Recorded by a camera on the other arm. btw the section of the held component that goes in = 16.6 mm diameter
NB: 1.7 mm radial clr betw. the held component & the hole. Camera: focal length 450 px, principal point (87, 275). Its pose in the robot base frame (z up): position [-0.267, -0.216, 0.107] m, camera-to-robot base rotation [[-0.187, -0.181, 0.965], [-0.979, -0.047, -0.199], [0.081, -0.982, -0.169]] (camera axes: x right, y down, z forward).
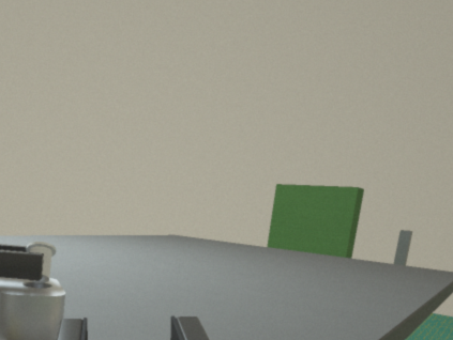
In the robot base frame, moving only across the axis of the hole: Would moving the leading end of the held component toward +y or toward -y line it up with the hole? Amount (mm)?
+y, 0.2 mm
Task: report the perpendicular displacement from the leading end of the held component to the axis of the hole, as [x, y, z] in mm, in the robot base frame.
[-0.2, 0.2, 0.0]
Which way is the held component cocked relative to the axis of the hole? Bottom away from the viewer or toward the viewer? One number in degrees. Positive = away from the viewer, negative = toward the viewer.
-34.3
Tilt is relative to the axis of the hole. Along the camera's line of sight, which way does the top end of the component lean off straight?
Away from the camera
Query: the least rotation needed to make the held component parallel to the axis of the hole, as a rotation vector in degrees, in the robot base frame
[-5, -34, 0]
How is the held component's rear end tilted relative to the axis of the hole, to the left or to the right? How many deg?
right, 2.2°
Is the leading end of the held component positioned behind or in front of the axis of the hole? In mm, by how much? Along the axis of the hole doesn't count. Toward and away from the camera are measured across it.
Can't tell exactly from this view: somewhere between 8.0 mm in front and 9.0 mm behind. A closer look or another angle would help.
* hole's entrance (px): (37, 285)
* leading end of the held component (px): (38, 278)
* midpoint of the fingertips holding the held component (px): (44, 263)
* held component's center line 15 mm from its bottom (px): (40, 260)
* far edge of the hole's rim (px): (37, 282)
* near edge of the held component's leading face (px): (38, 273)
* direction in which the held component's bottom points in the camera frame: [-0.05, 0.91, -0.42]
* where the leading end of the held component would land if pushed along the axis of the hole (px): (37, 284)
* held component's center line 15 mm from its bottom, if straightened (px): (39, 258)
